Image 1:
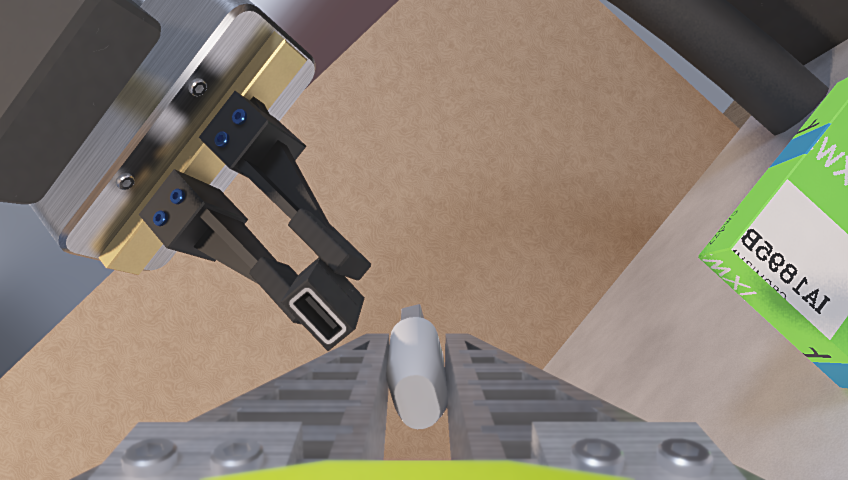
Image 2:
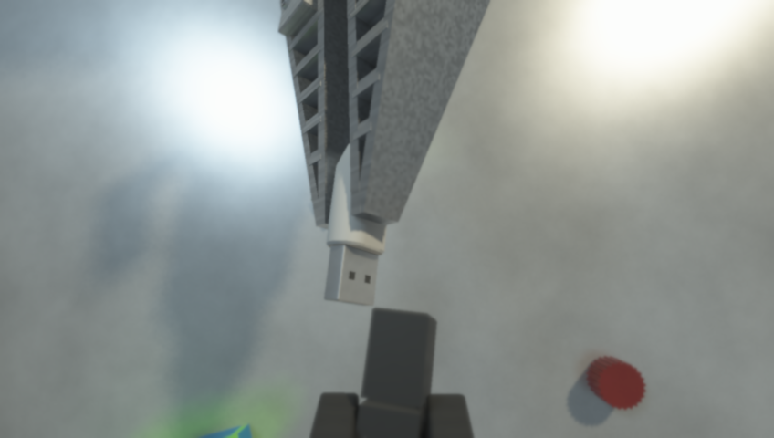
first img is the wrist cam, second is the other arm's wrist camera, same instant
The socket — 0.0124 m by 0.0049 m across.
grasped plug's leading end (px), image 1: [417, 329]
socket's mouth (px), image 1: [317, 316]
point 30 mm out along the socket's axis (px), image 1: [291, 372]
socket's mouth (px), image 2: [408, 313]
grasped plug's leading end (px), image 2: [349, 303]
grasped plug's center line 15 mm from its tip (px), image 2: [357, 237]
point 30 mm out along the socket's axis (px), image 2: [425, 155]
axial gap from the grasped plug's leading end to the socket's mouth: 1.7 mm
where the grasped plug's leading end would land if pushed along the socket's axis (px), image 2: [348, 310]
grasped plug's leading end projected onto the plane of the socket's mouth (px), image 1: [417, 327]

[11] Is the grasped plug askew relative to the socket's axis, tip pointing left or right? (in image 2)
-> right

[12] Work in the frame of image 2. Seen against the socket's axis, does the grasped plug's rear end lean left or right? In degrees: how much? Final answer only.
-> left, 2.1°

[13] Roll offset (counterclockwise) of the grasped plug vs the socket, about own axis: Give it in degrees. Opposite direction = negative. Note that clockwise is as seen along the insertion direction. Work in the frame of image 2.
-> -26.1

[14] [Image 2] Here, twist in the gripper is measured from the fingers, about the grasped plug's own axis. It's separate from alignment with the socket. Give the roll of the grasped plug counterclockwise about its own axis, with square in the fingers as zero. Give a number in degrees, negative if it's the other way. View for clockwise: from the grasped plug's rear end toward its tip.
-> 14.6

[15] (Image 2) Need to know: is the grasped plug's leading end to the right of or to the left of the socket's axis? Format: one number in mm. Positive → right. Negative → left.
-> -11.5

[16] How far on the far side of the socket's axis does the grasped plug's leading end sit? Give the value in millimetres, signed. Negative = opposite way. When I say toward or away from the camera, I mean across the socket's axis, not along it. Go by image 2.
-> 20.3

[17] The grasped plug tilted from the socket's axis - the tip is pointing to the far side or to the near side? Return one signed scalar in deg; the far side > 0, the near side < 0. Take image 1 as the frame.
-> 2.1

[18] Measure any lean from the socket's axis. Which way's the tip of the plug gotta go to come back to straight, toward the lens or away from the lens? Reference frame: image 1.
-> Toward
